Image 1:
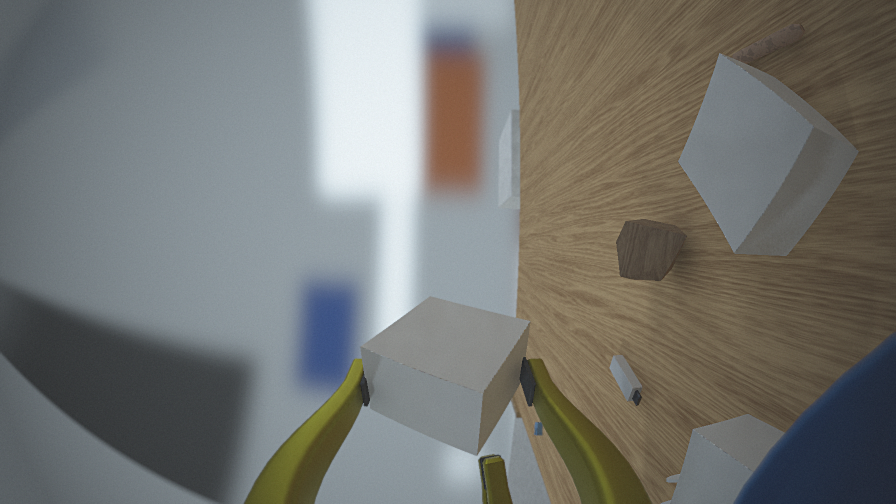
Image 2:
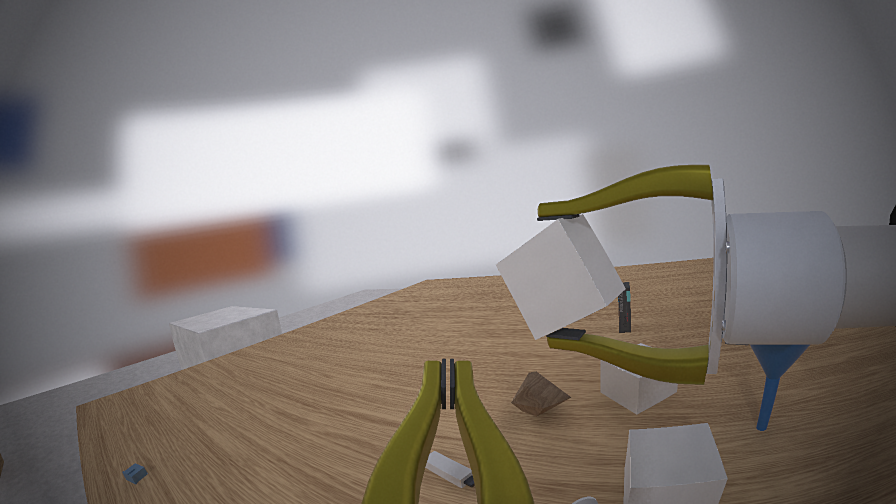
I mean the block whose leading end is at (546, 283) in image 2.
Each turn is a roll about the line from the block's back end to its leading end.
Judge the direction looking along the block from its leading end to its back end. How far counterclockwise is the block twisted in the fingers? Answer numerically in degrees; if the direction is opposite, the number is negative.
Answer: +29

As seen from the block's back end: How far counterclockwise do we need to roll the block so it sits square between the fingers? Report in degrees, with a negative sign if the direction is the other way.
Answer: +29
